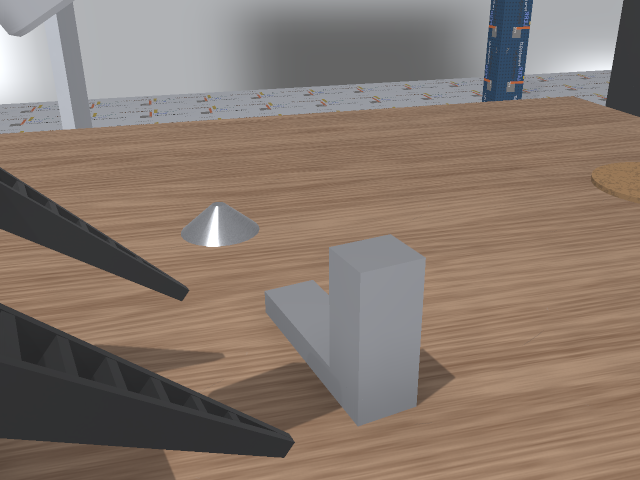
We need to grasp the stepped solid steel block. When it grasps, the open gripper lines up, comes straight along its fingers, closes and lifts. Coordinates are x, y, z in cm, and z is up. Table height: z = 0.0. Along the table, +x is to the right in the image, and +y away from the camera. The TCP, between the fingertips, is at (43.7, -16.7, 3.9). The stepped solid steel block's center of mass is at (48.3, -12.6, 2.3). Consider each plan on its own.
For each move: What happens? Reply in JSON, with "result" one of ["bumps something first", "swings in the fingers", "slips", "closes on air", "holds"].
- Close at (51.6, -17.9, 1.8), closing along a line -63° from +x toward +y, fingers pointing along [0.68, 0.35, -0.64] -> {"result": "bumps something first"}
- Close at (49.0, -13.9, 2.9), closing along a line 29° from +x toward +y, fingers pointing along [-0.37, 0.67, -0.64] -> {"result": "holds"}
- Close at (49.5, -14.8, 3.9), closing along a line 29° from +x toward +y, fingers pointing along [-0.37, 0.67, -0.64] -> {"result": "holds"}
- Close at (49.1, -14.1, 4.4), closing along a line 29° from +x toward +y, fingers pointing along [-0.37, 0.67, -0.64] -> {"result": "holds"}
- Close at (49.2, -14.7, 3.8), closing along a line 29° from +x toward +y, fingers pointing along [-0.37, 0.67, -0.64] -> {"result": "holds"}
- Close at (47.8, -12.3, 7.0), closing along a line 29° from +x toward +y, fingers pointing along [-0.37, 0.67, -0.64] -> {"result": "closes on air"}
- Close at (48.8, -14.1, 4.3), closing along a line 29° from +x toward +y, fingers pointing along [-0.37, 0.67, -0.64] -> {"result": "holds"}
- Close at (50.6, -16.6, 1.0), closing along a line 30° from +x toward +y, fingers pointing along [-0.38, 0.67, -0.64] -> {"result": "closes on air"}
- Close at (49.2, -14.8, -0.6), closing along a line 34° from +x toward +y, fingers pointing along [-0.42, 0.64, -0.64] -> {"result": "bumps something first"}
